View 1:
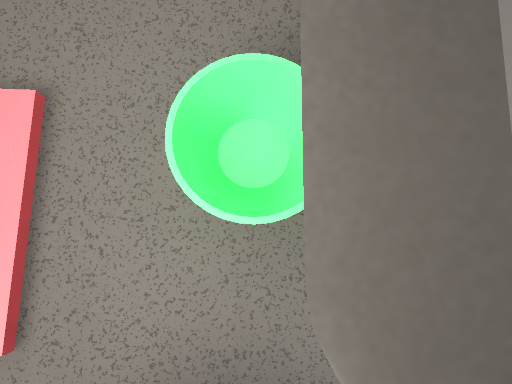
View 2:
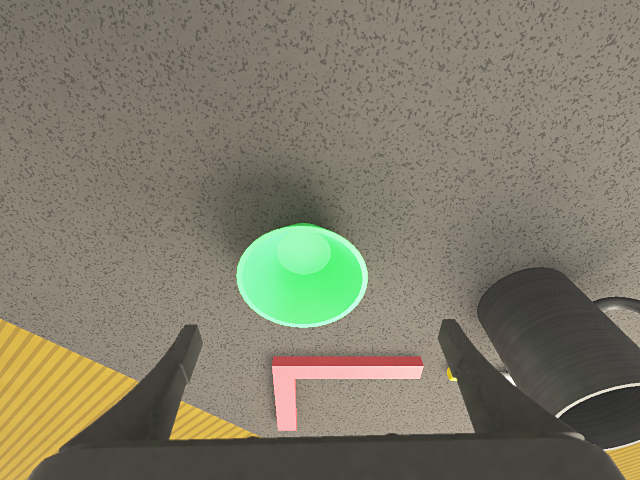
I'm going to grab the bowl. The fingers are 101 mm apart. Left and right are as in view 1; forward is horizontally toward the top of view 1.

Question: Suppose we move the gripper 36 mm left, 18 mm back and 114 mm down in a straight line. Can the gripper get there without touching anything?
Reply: No.
